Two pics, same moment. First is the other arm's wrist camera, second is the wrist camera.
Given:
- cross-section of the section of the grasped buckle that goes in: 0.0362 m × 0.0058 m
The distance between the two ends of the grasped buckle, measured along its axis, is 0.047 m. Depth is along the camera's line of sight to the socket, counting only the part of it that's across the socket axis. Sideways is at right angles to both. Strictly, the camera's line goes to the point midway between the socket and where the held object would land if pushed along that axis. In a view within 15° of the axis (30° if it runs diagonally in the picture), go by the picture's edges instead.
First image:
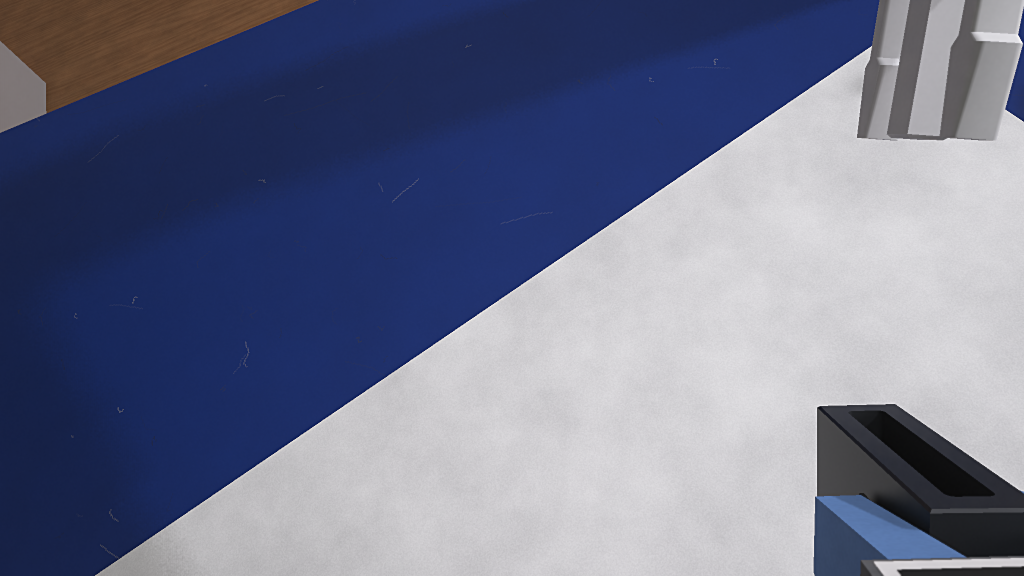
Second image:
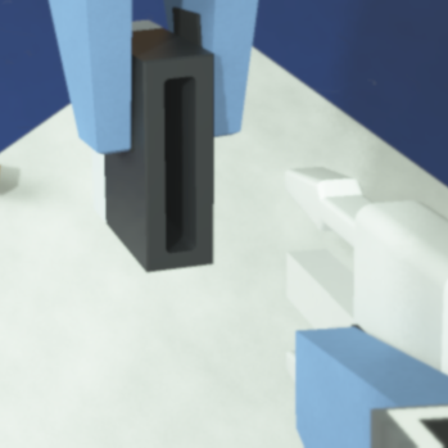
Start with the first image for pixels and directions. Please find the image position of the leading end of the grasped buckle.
(916, 139)
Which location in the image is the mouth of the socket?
(910, 446)
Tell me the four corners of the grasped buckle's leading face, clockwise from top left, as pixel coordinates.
(855, 137), (950, 137), (998, 140), (890, 140)
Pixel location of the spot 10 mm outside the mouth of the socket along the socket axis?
(911, 384)
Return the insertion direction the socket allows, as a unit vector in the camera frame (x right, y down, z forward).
[0.05, 0.99, 0.14]
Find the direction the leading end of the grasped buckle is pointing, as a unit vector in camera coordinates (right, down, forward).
[-0.07, 0.98, 0.20]
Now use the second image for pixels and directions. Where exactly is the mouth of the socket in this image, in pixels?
(180, 166)
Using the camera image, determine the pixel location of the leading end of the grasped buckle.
(305, 271)
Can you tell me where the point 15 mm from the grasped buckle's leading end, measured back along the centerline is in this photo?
(349, 316)
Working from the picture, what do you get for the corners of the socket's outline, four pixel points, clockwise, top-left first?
(163, 79), (195, 75), (196, 250), (165, 253)
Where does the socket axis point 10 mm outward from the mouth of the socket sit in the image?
(201, 184)
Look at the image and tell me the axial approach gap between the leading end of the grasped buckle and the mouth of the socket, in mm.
47.0 mm
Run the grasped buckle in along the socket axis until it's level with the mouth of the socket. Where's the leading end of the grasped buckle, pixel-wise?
(180, 166)
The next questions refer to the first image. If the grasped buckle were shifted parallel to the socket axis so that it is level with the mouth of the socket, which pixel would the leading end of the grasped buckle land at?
(910, 446)
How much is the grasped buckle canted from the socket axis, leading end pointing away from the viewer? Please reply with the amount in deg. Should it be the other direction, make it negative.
0
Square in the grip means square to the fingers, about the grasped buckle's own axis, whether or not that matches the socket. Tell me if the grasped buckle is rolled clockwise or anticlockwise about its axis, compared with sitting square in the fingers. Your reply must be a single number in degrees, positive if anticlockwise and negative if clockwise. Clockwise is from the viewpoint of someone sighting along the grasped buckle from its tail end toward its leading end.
0
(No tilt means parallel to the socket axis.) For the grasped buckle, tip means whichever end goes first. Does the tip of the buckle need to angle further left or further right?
Further right
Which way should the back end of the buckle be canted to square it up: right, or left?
It should be canted left.
